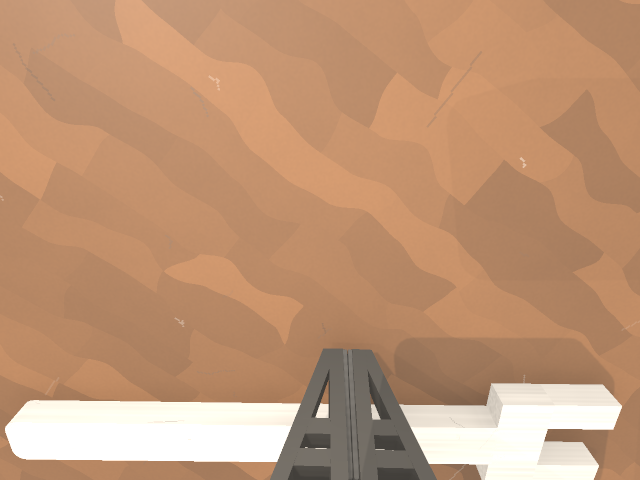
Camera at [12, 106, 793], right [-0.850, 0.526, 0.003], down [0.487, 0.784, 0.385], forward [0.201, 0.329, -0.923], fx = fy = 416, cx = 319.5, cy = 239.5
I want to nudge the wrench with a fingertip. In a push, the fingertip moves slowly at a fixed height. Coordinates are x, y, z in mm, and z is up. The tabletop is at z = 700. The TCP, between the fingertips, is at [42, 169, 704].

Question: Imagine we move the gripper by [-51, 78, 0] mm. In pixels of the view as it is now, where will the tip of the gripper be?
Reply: [626, 460]

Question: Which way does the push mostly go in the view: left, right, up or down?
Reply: right

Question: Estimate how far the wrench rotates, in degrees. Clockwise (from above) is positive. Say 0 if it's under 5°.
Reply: 17

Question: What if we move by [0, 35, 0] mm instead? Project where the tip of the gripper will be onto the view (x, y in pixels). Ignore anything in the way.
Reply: [408, 438]
